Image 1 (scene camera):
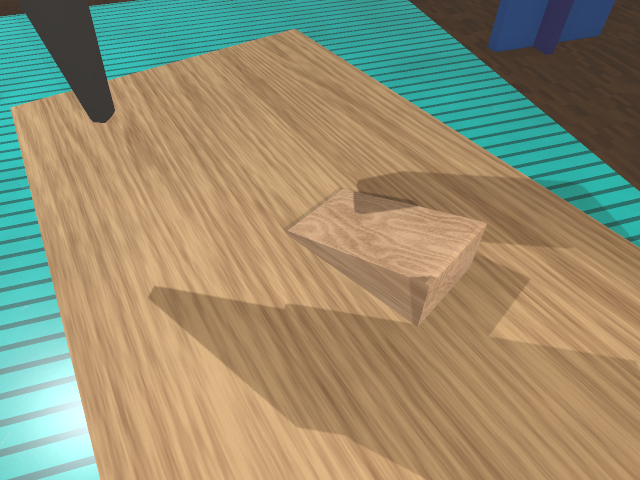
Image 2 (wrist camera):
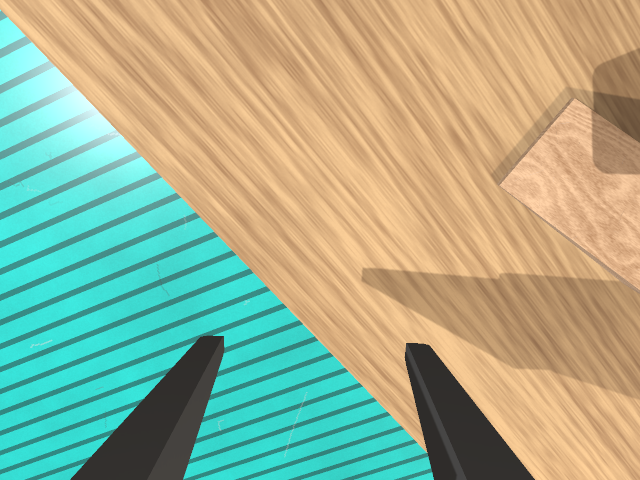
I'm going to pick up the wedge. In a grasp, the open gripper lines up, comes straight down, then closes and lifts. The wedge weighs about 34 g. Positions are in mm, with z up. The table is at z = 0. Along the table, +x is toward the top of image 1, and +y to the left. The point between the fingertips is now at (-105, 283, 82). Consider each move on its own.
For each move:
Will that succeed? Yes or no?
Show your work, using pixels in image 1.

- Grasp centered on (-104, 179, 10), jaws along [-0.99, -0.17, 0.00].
Open fingertips: (326, 210) and (346, 288)
Their height above the table: 10 mm
Way in: clear.
The fingers overlap it by 7 mm from their tips.
They meet a corner or a slope.
That's too steep for friction to hold.
Answer: No

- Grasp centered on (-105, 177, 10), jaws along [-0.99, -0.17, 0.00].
Open fingertips: (331, 211) and (353, 290)
Their height above the table: 10 mm
Way in: clear.
The fingers overlap it by 7 mm from their tips.
They meet a corner or a slope.
That's too steep for friction to hold.
Answer: No
